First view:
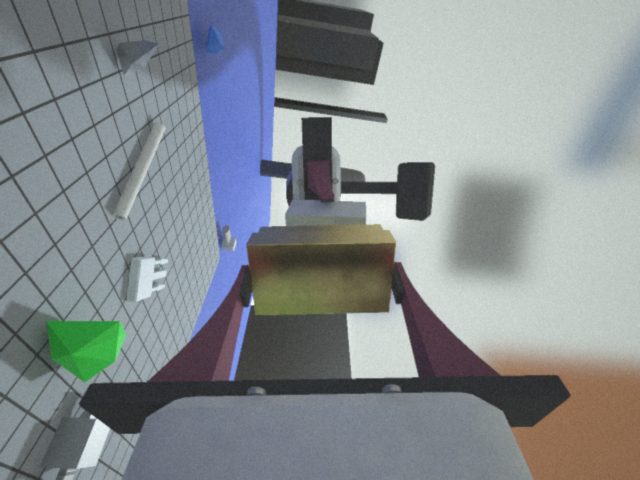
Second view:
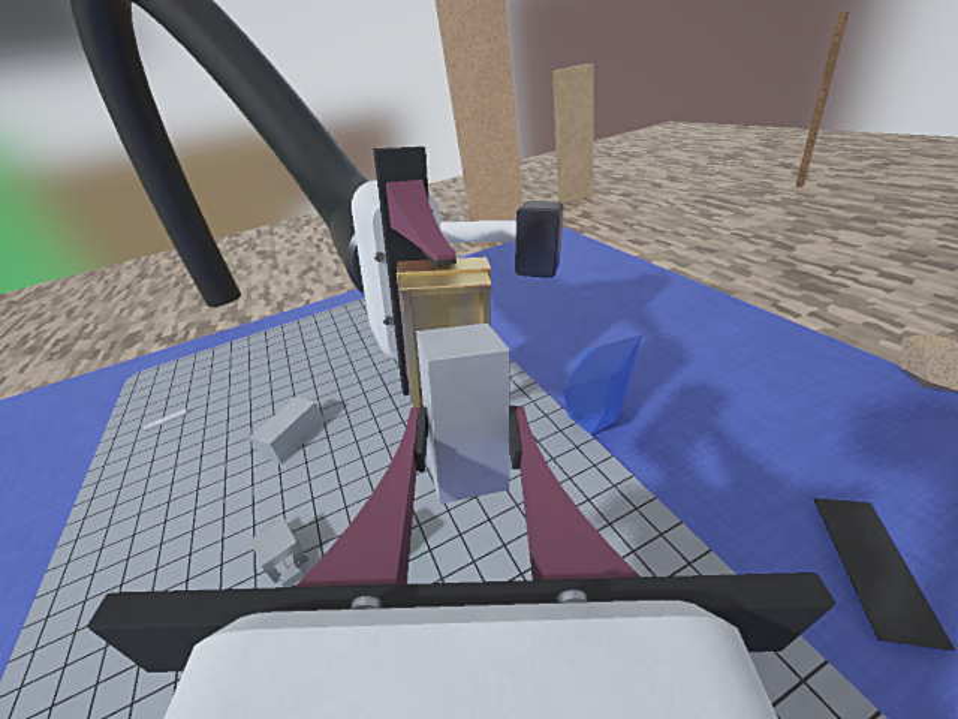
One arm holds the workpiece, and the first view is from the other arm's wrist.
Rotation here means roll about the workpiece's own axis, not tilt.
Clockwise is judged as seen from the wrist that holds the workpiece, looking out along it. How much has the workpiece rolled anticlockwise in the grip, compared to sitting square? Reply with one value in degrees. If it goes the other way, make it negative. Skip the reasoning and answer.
1.6
